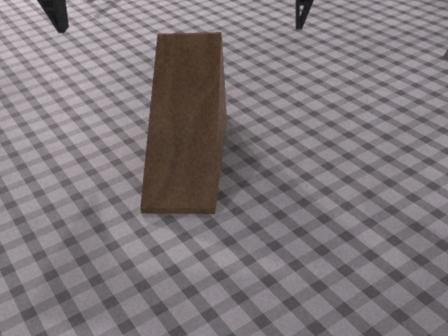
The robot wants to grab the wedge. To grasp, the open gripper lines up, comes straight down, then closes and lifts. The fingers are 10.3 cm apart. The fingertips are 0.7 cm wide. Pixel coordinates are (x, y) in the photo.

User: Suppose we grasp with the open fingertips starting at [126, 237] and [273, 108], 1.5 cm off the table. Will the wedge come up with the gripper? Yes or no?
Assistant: No
